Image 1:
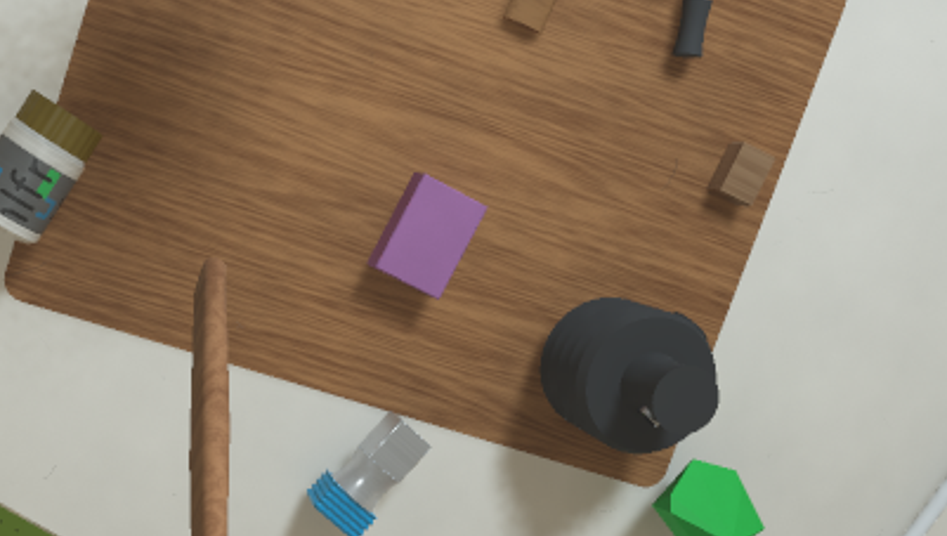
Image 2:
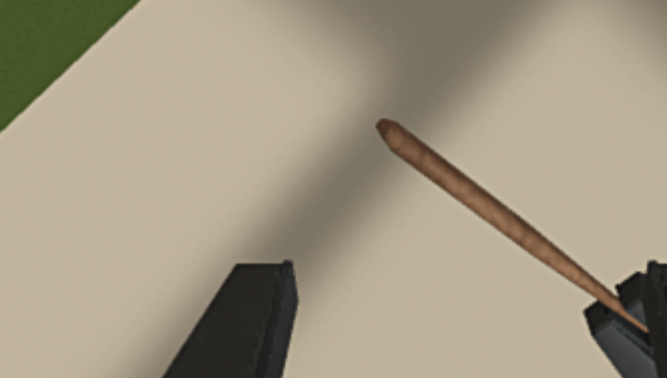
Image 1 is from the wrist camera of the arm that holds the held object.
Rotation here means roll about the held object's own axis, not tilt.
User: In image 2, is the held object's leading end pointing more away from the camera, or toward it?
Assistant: toward

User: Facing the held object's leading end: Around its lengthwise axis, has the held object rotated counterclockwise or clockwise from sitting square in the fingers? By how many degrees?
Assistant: 15.3° counterclockwise
